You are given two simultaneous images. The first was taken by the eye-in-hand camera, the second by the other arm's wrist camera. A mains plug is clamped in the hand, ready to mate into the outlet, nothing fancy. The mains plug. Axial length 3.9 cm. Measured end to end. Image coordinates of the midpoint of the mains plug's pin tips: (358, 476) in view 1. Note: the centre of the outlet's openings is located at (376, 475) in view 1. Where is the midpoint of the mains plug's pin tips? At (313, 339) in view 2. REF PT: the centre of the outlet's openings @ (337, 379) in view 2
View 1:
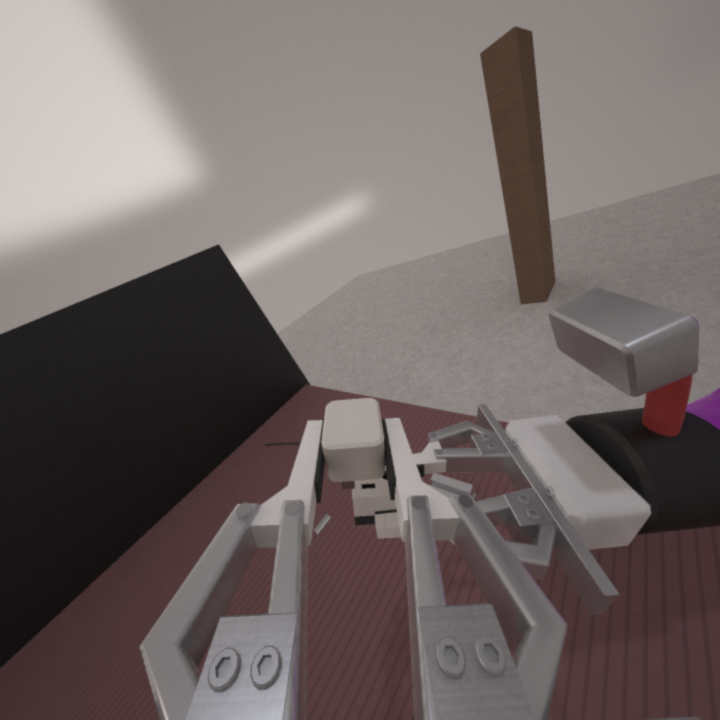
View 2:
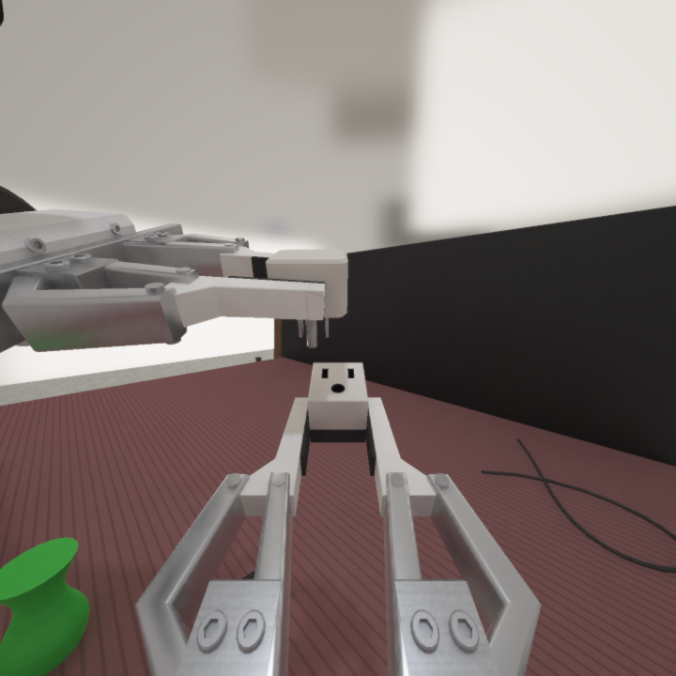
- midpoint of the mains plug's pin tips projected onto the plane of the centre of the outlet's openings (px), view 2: (315, 367)
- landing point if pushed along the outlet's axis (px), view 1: (360, 495)
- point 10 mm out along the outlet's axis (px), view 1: (376, 464)
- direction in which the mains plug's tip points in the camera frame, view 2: [0.00, 0.88, 0.47]
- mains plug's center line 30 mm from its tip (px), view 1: (353, 433)
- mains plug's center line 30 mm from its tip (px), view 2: (310, 276)
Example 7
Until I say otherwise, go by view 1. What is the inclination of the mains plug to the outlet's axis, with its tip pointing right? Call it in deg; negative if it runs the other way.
1
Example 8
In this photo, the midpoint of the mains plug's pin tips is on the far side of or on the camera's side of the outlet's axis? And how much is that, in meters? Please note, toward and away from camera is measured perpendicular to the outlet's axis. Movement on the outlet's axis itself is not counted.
camera's side, 0.012 m
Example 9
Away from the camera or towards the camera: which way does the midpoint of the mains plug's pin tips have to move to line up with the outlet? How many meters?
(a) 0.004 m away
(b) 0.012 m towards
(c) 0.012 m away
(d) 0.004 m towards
c
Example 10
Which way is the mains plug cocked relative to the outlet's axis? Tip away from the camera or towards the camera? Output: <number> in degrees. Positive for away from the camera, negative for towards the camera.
0
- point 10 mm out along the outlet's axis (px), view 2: (337, 362)
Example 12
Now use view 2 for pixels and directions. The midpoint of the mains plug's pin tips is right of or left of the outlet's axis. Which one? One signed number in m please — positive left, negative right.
0.011
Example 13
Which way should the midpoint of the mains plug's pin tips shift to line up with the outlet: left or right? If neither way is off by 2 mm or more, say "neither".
right
